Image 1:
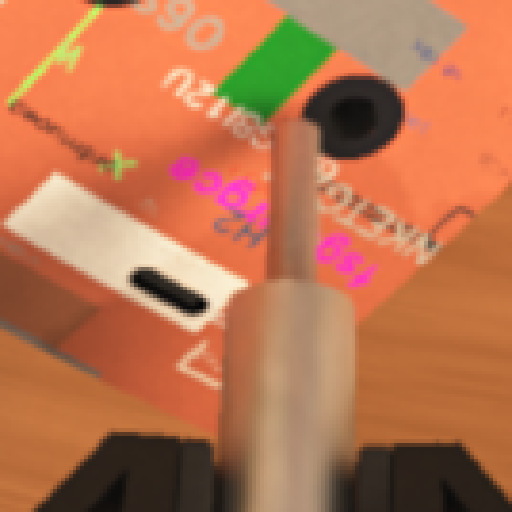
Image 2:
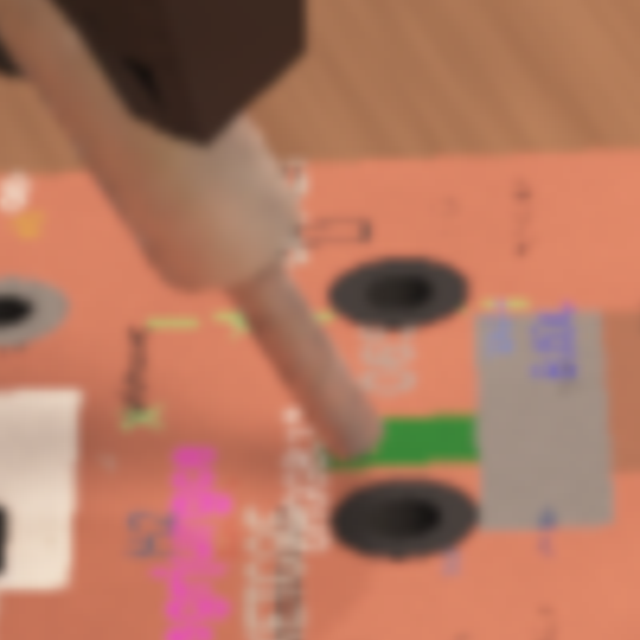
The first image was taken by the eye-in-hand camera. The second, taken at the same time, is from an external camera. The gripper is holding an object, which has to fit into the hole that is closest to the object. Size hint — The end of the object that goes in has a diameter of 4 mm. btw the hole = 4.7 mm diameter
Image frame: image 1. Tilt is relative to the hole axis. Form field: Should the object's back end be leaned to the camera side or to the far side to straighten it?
The back end should be leaned 17° to the camera side.

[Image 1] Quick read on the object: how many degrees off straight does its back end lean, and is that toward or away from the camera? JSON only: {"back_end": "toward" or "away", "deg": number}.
{"back_end": "away", "deg": 17}

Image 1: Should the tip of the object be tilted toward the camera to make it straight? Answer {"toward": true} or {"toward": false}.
{"toward": false}

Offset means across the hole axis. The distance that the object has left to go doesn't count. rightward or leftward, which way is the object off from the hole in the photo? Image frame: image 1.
leftward

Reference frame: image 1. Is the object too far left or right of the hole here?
left

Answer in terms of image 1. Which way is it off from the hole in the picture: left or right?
Left

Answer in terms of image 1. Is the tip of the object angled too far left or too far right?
Too far right

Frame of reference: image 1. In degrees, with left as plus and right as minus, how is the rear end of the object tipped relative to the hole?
+14°

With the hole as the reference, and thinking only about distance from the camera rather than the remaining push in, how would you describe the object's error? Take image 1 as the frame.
Closer to the camera than the target

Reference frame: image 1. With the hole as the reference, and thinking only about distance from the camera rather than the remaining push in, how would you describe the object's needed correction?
Further from the camera

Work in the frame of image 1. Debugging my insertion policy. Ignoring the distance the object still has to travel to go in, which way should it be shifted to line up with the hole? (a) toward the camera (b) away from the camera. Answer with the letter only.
b
